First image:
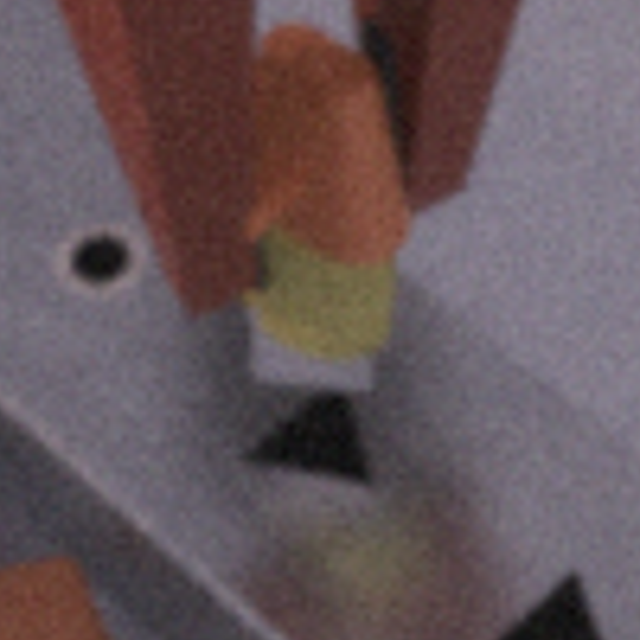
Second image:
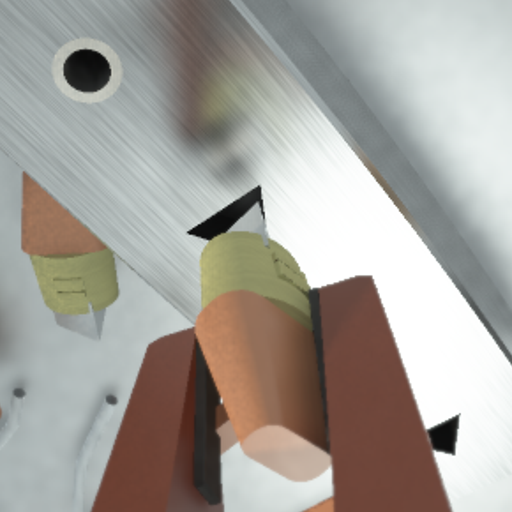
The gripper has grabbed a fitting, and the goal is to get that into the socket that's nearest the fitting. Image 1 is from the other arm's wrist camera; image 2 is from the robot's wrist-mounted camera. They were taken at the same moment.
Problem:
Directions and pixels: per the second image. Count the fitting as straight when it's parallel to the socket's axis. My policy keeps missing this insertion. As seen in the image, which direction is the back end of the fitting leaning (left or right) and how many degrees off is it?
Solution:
Right, 5 degrees
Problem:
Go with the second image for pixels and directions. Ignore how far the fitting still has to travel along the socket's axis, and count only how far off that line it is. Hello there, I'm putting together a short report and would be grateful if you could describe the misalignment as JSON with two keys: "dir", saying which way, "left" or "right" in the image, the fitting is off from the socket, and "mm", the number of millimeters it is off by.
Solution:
{"dir": "right", "mm": 1.0}
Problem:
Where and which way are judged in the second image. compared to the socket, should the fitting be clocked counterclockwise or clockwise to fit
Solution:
clockwise
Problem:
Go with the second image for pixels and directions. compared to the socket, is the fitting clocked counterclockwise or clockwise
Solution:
counterclockwise
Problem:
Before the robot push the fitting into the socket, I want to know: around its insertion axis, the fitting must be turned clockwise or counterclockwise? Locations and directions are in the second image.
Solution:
Clockwise
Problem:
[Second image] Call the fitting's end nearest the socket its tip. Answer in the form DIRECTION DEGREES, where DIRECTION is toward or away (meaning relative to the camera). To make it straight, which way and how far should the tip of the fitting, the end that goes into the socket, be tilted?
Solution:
toward 5
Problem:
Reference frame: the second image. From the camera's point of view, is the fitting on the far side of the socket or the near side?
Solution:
The near side
